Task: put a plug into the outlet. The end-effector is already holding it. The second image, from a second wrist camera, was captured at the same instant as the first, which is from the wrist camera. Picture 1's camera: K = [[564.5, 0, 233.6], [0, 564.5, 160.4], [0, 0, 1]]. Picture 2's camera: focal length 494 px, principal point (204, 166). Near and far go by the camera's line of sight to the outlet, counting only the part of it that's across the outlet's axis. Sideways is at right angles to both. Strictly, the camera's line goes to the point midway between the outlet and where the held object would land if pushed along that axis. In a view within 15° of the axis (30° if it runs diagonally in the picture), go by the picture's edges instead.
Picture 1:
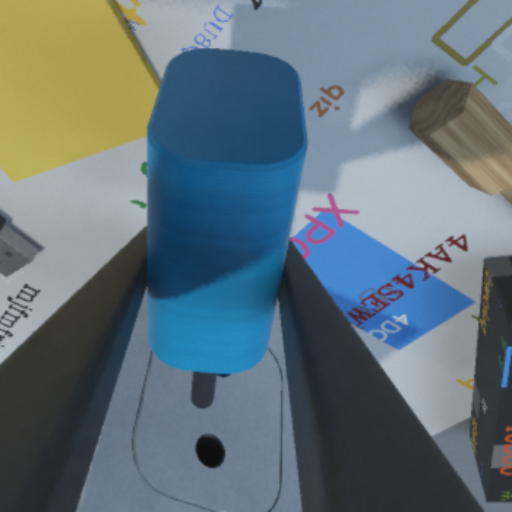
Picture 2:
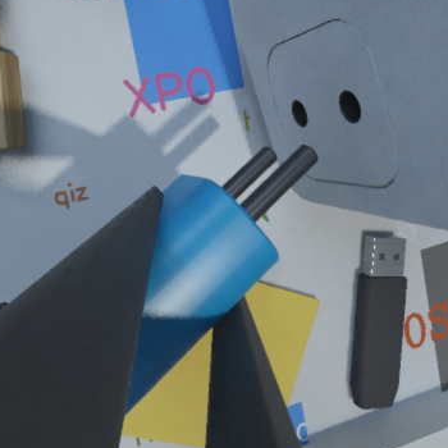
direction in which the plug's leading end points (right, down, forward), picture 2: [0.72, -0.67, 0.18]

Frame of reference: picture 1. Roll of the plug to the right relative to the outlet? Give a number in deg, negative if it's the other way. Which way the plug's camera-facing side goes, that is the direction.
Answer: 2
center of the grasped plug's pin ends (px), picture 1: (206, 355)
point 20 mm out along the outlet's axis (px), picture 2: (233, 142)

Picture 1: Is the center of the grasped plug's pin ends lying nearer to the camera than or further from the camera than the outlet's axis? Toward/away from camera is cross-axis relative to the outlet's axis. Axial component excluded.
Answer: further

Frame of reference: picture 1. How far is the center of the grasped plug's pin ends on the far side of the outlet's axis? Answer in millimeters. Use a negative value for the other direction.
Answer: 0.8
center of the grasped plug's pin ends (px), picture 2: (289, 151)

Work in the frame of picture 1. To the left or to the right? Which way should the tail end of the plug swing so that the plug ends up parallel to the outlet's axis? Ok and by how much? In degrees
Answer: right, 20 degrees

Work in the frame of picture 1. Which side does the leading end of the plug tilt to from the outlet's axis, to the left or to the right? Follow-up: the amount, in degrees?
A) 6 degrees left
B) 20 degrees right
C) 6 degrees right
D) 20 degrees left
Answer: B
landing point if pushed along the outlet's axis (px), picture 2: (318, 140)
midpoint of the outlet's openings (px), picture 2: (322, 110)
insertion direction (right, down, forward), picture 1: [-0.46, 0.69, 0.56]
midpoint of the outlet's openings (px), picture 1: (215, 404)
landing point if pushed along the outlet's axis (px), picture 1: (191, 373)
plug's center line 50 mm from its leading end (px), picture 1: (225, 154)
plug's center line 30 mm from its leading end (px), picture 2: (184, 253)

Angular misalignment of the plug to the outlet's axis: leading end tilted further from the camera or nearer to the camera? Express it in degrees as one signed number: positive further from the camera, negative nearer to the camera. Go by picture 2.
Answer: -5

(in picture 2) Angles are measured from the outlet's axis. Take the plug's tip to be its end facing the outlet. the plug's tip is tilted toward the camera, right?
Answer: yes
